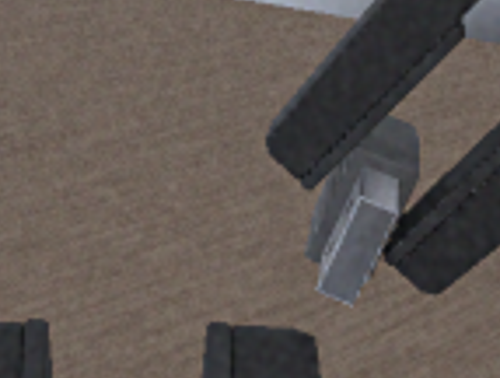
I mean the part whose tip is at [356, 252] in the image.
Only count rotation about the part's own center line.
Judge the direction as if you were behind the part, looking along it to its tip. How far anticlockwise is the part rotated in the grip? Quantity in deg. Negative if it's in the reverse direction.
-20
